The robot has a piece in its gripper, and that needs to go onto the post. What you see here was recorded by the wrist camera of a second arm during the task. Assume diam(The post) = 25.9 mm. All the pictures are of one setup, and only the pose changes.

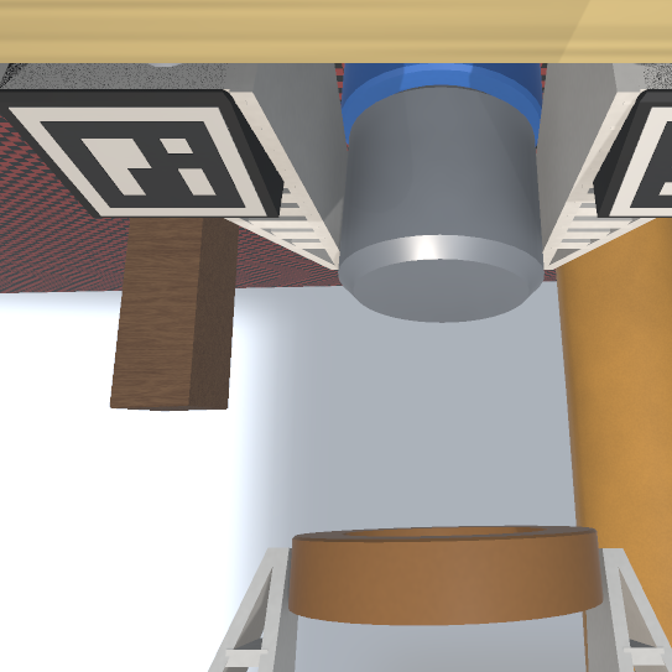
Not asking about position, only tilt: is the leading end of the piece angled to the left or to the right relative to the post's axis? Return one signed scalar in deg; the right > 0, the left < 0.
-1
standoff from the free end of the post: 0.0261 m

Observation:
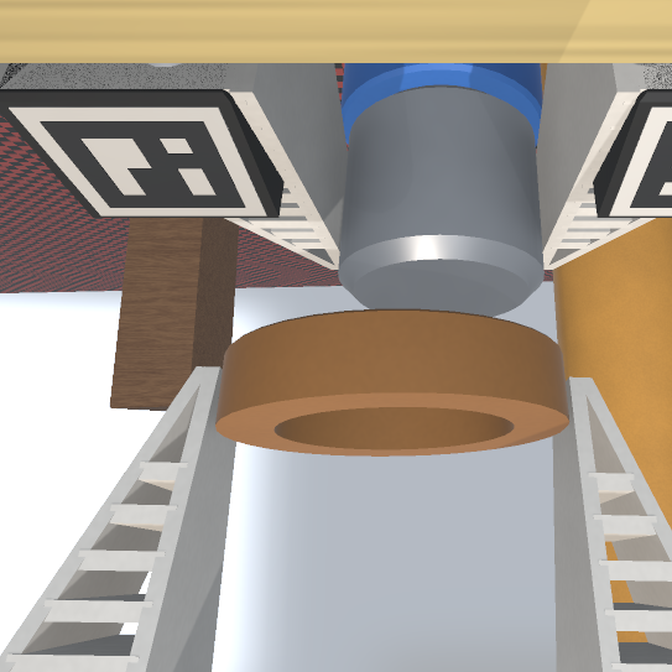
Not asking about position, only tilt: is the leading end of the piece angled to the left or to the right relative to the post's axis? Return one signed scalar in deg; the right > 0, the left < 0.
-1
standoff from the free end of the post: 0.0088 m

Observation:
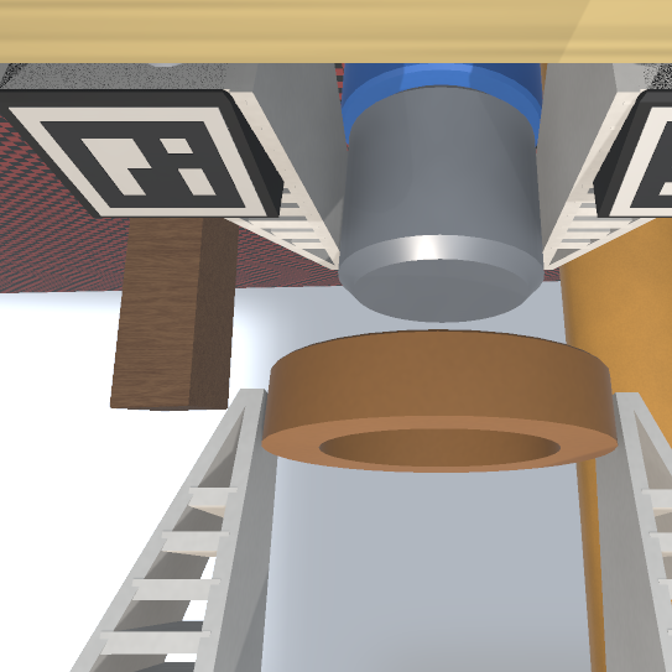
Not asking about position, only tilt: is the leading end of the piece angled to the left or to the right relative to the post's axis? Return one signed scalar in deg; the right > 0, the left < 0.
0
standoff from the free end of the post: 0.0108 m
